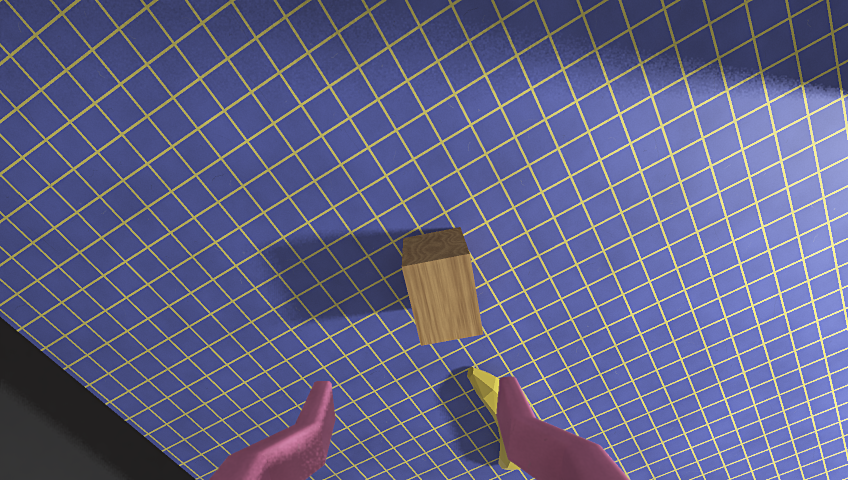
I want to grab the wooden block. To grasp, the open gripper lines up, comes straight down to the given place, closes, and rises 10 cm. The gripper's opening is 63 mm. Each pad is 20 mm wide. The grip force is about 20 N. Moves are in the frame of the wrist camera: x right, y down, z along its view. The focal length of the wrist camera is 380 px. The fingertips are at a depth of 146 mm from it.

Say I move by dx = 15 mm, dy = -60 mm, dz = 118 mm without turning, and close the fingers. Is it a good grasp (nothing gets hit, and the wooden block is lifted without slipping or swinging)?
No

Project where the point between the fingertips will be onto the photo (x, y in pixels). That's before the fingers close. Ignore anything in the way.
(440, 241)

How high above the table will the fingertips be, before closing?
38 mm

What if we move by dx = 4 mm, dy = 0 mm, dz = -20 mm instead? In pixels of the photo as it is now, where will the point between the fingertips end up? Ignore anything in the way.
(425, 426)

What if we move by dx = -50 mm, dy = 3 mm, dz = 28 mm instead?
(307, 381)

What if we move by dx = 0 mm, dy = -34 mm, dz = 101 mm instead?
(419, 282)

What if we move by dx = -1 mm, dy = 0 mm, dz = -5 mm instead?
(413, 405)
